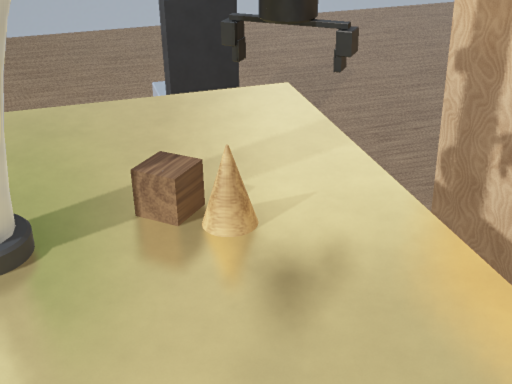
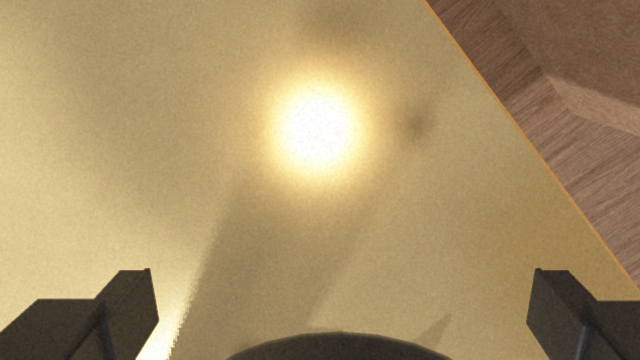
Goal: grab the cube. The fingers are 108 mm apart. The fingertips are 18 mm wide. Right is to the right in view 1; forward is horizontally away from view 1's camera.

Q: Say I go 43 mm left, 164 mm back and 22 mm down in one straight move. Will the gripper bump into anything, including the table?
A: No
